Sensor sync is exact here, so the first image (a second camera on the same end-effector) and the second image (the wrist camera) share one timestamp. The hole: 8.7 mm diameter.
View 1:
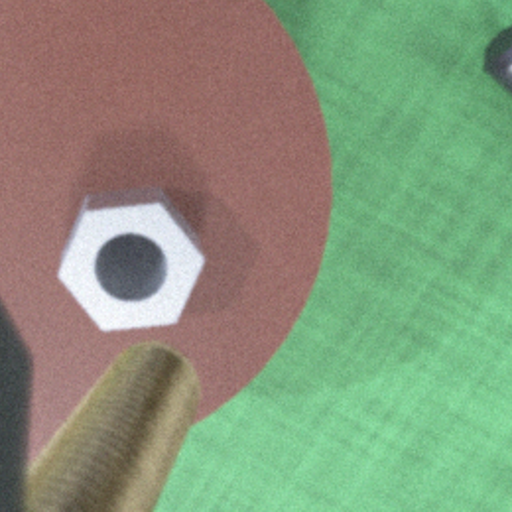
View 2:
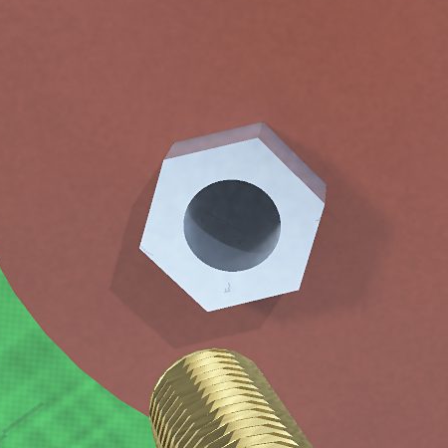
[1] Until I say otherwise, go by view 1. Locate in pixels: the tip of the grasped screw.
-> [155, 386]
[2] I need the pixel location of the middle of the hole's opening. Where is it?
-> [130, 267]
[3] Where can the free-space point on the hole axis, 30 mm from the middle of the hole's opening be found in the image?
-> [131, 420]
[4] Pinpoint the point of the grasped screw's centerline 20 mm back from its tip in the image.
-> [92, 491]
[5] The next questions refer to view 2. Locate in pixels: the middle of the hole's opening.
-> [232, 226]
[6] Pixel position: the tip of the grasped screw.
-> [208, 404]
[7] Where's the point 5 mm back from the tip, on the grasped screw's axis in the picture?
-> [221, 431]
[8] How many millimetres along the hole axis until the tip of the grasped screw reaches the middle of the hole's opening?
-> 29 mm
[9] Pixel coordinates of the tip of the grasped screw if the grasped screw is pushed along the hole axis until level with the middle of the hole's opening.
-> [247, 254]
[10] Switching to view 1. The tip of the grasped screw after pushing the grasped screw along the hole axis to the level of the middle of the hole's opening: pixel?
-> [147, 249]
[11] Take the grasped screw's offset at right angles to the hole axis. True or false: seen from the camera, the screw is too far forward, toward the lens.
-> True
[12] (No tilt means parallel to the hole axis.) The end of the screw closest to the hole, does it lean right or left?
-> It leans right.
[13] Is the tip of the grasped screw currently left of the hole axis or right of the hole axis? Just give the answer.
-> Right
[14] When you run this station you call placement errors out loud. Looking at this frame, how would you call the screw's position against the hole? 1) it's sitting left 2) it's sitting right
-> 2
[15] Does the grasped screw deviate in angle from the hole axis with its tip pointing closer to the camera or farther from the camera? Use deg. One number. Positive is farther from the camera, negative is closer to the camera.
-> +12.6
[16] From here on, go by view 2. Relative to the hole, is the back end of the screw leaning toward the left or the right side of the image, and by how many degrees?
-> Toward the right side, 13.5 degrees
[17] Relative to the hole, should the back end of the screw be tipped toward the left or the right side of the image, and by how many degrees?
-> Toward the left side, 13.5 degrees
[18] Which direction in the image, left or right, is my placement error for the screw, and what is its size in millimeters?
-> Right, 2 mm
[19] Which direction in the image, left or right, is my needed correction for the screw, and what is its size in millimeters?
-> Left, 2 mm
